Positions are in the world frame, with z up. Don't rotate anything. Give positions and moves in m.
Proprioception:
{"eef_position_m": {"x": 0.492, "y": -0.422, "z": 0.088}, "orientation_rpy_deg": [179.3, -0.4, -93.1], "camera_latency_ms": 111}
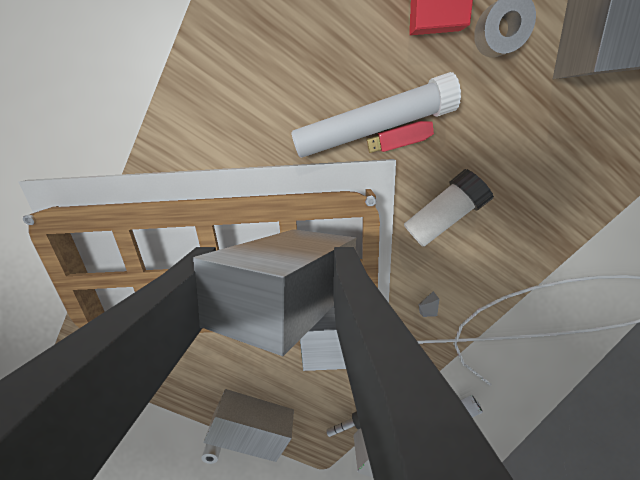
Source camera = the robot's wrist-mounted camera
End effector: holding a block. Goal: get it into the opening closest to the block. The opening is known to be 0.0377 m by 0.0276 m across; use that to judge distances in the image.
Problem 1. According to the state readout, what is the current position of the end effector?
{"x": 0.492, "y": -0.422, "z": 0.088}

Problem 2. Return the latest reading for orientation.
[179.3, -0.4, -93.1]
